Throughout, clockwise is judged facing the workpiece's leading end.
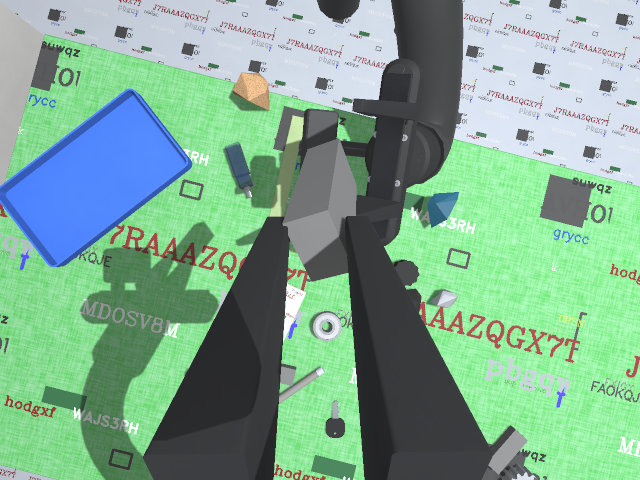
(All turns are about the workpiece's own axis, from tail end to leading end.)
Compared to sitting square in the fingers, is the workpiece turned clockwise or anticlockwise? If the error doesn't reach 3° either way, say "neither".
Clockwise
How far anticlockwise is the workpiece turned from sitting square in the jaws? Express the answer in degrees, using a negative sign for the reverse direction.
-21
